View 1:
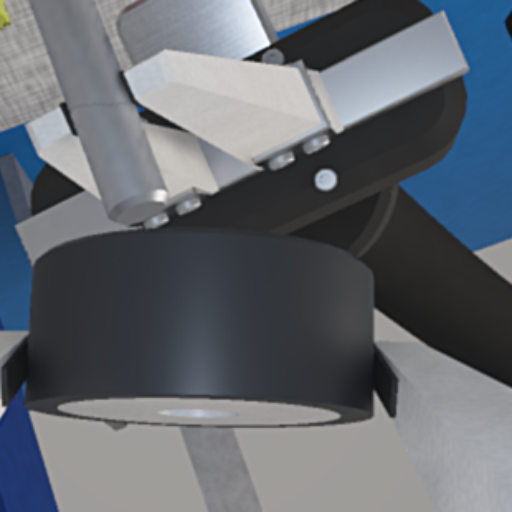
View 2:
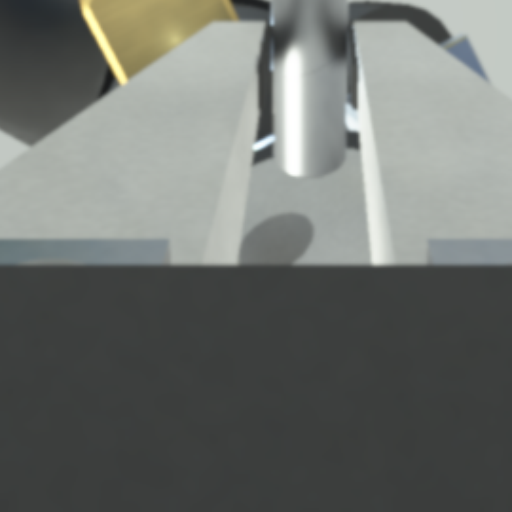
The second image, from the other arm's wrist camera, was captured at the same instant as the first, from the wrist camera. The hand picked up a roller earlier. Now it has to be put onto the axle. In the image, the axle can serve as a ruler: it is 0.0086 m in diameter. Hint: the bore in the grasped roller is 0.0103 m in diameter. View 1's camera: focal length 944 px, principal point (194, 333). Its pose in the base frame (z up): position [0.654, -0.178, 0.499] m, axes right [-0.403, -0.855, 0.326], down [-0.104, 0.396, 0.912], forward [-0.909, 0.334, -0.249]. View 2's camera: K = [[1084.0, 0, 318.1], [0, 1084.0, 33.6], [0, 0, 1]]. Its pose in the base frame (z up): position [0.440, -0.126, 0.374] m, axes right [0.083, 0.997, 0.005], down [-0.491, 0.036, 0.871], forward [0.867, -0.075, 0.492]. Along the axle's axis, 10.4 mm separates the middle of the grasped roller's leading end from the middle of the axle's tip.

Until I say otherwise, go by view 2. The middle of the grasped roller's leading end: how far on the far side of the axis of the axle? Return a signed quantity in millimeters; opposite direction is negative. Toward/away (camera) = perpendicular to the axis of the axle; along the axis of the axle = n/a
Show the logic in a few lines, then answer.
Leading end at (275, 242), axle at (310, 162)
Gap along the axis ≈ 10.4 mm
Pushed straight on, it lands at (273, 172)
Its miss has a component of 9.1 px nearer to the camera
Scale that way ≈ 4.66 px/mm
Offset = 9.1 / 4.66 = 2.0 mm
Final answer: -2.0
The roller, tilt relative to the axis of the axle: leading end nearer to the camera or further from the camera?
nearer
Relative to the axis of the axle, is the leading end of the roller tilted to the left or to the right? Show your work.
Leading end at (275, 242)
10 mm back along its center line: (305, 297)
If it were straight, that would be at (276, 305)
The difference has a component of 28.8 px to the right
At about 7.81 px/mm, that's 28.8 / 7.81 = 3.7 mm
Its rear end leans asin(3.7 / 10) = 22° that way, so its leading end points to the left
Final answer: left
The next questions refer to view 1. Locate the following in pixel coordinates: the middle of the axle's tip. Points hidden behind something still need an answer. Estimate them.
(141, 212)
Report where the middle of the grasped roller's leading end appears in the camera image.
(202, 273)
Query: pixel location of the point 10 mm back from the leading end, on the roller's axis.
(200, 349)
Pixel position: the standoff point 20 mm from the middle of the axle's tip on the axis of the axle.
(193, 353)
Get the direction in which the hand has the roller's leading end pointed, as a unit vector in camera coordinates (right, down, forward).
[0.03, -0.98, 0.17]
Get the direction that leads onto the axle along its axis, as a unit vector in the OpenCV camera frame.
[-0.34, -0.92, 0.21]
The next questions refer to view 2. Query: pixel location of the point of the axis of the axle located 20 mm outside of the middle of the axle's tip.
(310, 292)
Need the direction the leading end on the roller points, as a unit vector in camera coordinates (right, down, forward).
[-0.37, -0.79, -0.49]
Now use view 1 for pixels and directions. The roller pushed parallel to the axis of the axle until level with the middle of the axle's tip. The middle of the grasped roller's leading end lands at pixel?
(175, 202)
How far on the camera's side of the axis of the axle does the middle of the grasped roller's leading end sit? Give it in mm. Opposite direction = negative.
-0.9
